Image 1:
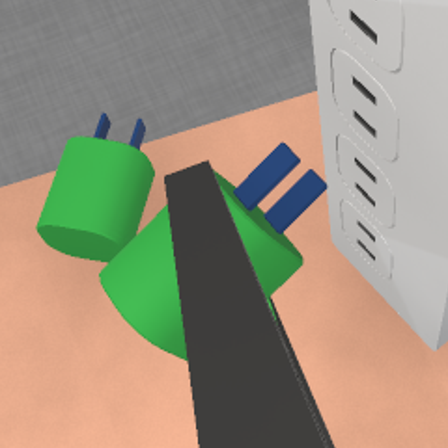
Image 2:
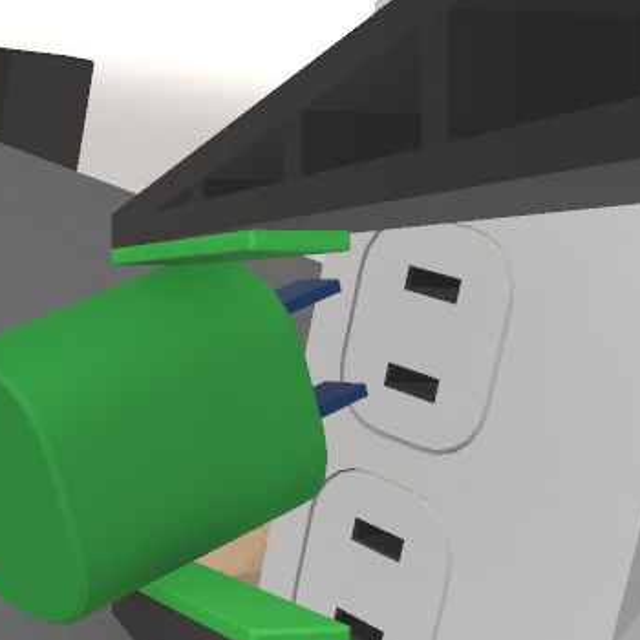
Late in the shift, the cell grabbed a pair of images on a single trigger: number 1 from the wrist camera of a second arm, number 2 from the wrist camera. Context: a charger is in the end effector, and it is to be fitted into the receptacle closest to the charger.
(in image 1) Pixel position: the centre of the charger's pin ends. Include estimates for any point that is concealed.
(306, 164)

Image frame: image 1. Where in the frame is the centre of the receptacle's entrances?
(364, 107)

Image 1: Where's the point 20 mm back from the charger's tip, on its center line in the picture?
(241, 229)

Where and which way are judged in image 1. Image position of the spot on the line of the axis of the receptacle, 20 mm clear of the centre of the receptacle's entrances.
(294, 158)

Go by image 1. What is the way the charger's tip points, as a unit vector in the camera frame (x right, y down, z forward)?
[0.71, -0.69, -0.10]

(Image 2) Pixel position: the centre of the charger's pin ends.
(335, 335)

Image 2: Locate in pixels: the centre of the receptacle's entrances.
(421, 333)

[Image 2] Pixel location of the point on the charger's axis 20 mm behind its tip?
(205, 395)

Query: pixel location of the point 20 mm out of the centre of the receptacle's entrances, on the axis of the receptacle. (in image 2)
(308, 334)

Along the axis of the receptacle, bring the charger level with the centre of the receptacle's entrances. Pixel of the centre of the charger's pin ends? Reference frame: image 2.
(444, 335)

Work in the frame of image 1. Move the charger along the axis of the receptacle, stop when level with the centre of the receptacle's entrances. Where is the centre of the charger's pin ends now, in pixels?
(374, 115)

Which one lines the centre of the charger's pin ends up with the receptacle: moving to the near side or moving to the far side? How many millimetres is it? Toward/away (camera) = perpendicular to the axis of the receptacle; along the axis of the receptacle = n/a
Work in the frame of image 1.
2.1 mm to the far side

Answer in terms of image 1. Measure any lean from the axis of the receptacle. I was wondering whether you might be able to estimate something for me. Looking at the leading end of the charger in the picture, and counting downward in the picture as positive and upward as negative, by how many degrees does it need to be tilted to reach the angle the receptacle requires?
+9°

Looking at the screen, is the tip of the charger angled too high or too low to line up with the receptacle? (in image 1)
Too high

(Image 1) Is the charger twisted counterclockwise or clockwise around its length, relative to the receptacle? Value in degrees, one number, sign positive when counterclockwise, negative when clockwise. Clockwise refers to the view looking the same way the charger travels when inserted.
14

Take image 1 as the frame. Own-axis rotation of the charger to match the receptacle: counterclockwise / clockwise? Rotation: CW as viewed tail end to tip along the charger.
clockwise

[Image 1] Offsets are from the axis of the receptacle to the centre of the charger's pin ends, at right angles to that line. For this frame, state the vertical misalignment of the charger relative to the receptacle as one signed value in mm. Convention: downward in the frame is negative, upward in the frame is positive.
-2.6 mm

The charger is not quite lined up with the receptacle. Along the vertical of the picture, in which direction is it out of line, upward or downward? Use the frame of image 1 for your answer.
Downward

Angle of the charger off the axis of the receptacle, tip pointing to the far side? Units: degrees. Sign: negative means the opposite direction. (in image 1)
-18

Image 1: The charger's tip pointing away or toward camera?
toward

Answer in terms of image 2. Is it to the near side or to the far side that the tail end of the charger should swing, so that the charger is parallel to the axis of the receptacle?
near side

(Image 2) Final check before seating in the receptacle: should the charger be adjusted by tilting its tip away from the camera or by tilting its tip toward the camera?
It should be adjusted by tilting its tip 5° away from the camera.
